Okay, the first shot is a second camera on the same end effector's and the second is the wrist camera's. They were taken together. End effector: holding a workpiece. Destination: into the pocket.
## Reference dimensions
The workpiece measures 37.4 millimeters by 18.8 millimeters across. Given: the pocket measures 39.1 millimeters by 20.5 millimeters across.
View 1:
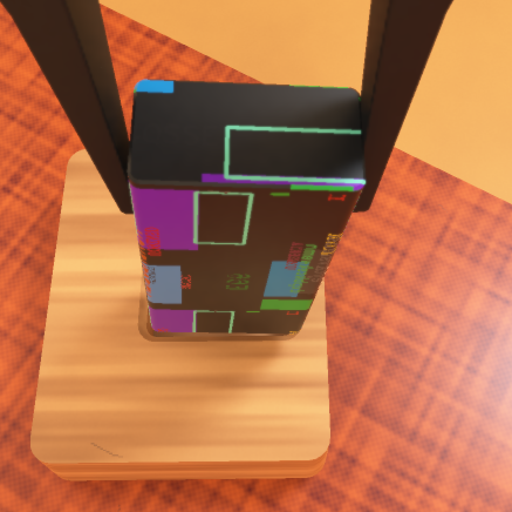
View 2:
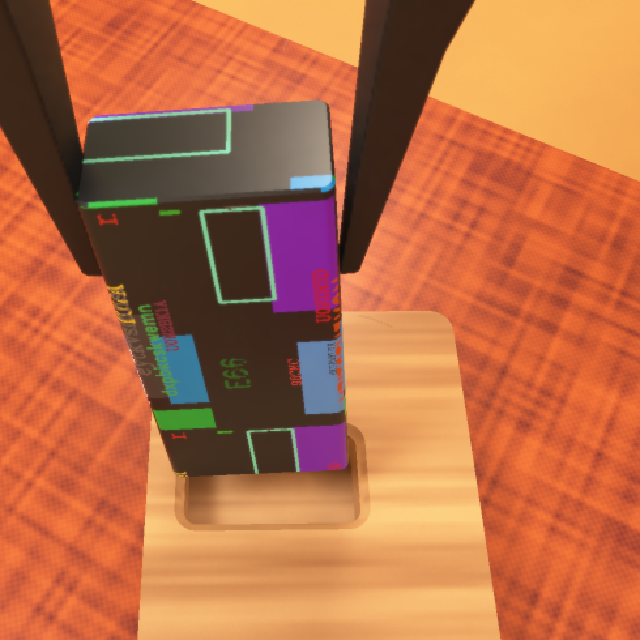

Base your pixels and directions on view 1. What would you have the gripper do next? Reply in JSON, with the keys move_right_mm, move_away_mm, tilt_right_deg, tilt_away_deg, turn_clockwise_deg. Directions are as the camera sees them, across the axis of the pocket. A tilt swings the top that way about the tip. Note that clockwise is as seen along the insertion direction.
{"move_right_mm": -1.8, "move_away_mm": 5.0, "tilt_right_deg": -4, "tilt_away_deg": 5, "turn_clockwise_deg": 0}
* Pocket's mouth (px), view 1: x=220, y=296
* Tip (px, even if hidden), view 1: x=227, y=296
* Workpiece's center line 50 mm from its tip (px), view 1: x=236, y=223
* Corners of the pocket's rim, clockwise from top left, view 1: x=150, y=261, x=293, y=259, x=294, y=332, x=144, y=334
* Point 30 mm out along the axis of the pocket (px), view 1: x=213, y=250
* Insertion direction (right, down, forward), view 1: [0.00, 0.52, 0.86]
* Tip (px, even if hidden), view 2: x=260, y=433
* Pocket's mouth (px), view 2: x=271, y=474
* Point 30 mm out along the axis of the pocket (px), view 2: x=273, y=418
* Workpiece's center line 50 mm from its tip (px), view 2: x=234, y=301
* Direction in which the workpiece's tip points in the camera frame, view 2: [0.09, 0.66, 0.75]
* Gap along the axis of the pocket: 12.1 mm
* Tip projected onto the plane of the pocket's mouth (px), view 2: x=260, y=455
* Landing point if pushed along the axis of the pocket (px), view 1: x=229, y=312
